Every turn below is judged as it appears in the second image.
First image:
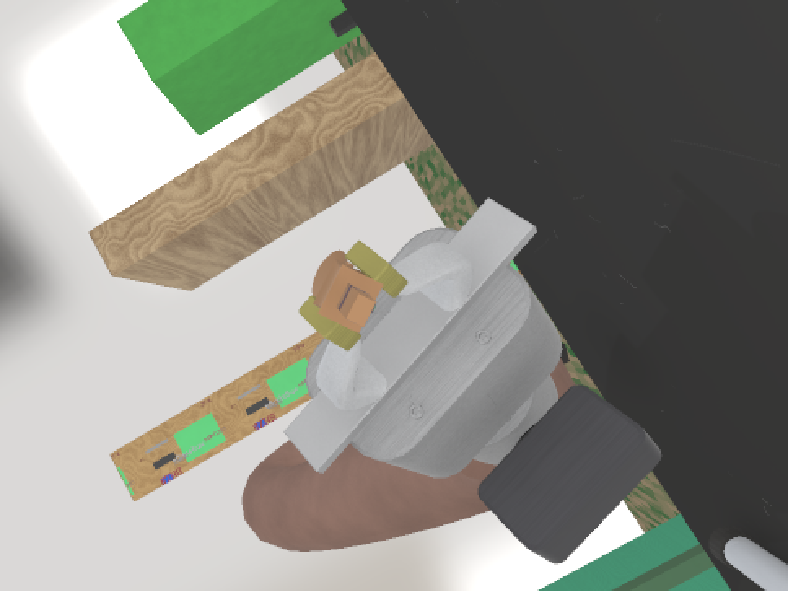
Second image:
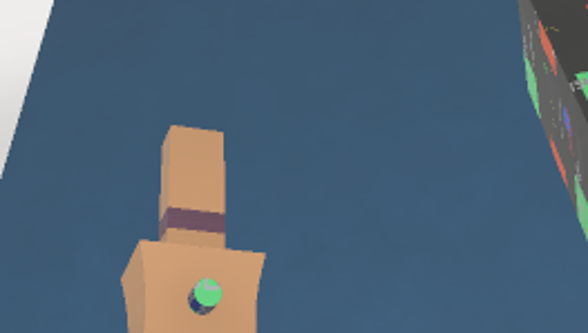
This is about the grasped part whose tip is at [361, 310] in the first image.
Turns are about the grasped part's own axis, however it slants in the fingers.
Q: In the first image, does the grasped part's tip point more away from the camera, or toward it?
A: toward

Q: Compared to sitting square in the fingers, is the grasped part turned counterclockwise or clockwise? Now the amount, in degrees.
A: clockwise, 14°
